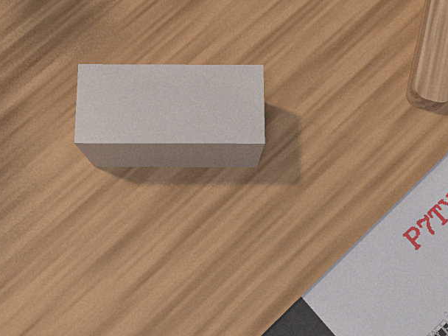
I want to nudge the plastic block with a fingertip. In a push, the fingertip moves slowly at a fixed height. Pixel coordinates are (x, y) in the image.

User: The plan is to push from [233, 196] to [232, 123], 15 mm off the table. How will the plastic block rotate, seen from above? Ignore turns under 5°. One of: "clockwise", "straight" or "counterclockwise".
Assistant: counterclockwise
